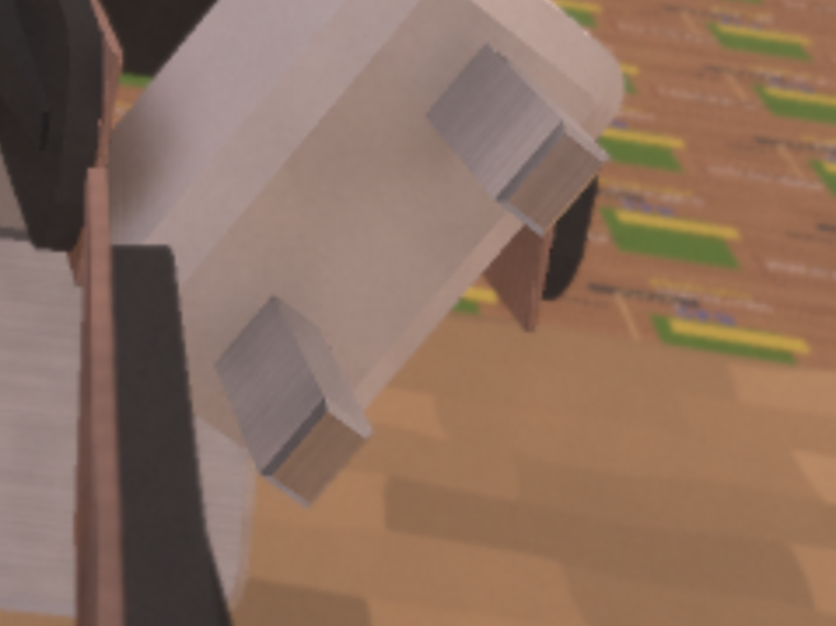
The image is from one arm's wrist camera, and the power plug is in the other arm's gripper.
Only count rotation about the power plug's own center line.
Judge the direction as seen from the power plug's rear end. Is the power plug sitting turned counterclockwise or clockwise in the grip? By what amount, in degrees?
counterclockwise, 30 deg
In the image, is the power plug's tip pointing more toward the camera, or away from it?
toward
